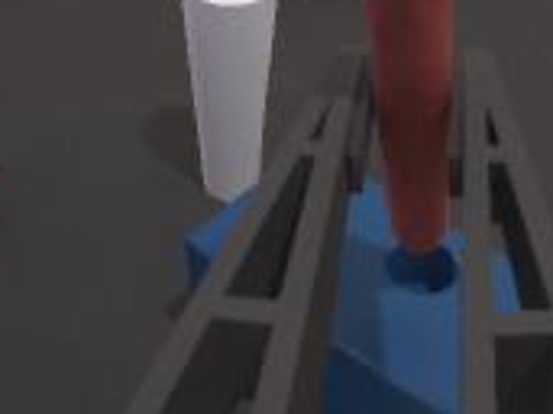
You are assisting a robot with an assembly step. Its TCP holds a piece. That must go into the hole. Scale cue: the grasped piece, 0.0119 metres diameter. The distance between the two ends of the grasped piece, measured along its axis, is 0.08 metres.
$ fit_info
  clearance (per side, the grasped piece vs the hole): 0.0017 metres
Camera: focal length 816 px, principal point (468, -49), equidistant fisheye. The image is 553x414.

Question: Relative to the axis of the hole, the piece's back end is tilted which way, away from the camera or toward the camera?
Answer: Toward

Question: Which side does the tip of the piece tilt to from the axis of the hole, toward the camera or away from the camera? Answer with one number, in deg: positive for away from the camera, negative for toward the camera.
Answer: 13.6

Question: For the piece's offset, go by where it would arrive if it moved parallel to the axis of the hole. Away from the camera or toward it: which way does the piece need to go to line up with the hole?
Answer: away

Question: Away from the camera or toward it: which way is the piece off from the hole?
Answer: toward

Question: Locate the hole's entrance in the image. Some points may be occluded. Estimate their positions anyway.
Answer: (423, 263)

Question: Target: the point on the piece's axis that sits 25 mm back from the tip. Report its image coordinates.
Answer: (416, 167)

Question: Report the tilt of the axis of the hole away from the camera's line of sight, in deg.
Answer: 39.1 degrees

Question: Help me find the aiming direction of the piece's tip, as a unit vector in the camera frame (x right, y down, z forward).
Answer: [-0.02, 0.74, 0.67]

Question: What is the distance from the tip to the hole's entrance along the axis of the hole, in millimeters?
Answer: 15.6 mm

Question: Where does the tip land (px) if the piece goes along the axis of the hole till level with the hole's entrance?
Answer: (410, 281)

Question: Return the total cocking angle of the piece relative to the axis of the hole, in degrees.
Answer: 15.1 degrees

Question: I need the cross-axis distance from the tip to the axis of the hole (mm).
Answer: 6.0 mm
